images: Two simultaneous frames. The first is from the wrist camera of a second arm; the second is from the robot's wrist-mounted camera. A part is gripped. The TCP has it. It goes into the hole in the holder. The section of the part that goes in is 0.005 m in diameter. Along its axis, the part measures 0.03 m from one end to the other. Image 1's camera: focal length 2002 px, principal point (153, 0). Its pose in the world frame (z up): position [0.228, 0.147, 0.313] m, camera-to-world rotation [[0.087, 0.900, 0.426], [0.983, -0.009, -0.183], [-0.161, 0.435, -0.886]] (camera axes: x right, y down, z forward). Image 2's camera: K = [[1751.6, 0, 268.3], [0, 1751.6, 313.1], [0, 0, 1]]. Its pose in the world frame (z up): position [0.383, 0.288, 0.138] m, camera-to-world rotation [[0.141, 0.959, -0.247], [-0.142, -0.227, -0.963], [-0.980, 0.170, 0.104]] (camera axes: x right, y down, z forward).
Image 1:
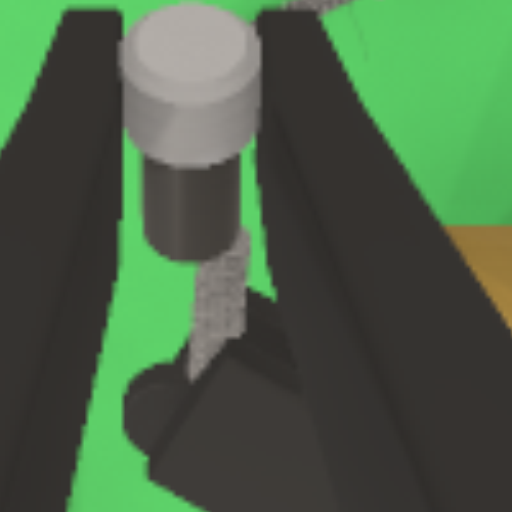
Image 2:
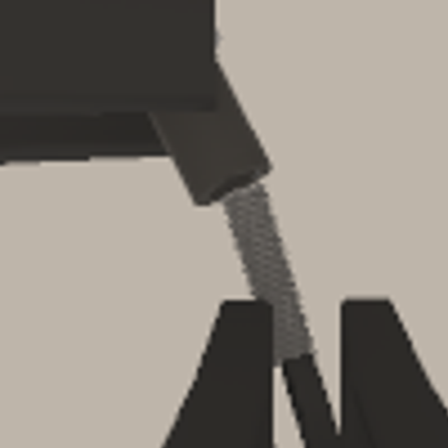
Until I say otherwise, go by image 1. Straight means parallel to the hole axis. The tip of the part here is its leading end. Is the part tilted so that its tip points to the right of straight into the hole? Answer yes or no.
yes
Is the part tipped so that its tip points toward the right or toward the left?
Its tip points toward the right.
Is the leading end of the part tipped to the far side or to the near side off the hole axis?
Far side
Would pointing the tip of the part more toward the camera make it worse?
No
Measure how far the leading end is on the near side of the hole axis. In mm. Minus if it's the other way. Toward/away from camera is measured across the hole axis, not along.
-0.2
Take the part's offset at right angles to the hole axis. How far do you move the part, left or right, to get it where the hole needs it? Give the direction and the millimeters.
3.2 mm left
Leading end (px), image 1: (225, 235)
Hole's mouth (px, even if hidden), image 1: (191, 225)
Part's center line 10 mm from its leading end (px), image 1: (217, 314)
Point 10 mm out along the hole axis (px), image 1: (191, 292)
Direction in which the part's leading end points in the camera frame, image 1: [0.05, -0.82, -0.57]
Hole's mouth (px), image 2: (233, 185)
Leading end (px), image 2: (242, 191)
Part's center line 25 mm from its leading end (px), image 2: (316, 427)
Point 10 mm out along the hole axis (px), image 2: (277, 270)
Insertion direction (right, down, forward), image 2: [-0.45, -0.88, 0.15]
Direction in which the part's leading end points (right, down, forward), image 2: [-0.30, -0.95, 0.10]
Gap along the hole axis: 1.8 mm
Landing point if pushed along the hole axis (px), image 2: (235, 176)
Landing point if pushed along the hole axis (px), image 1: (225, 223)
